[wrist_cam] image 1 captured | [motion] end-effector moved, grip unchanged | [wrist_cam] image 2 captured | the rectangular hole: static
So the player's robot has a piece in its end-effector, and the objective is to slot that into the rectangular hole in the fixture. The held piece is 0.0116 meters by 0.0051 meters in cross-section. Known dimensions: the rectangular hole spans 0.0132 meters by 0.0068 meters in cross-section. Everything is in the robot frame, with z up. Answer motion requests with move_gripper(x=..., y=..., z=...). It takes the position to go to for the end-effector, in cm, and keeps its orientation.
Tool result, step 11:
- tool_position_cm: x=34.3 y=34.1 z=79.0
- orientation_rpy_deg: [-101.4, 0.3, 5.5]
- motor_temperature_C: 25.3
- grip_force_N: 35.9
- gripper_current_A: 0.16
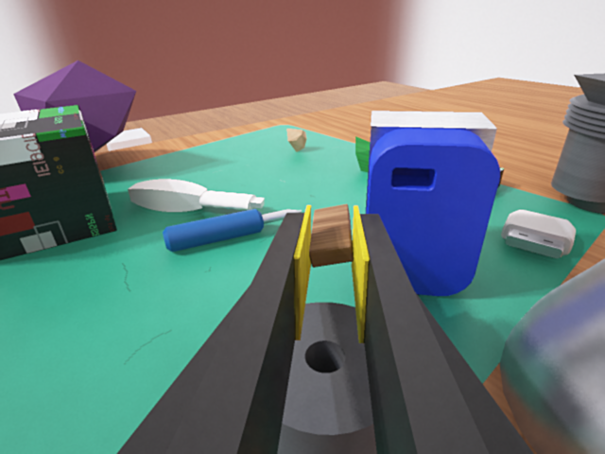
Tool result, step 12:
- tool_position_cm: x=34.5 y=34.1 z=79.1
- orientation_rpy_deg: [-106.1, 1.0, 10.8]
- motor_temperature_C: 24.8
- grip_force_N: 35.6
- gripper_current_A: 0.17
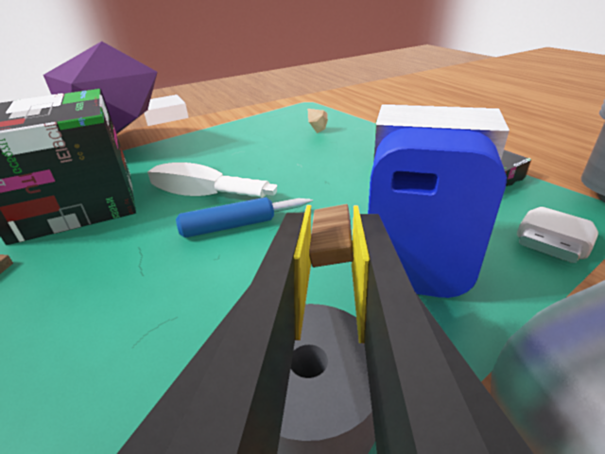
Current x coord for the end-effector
34.5
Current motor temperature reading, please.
24.8 C
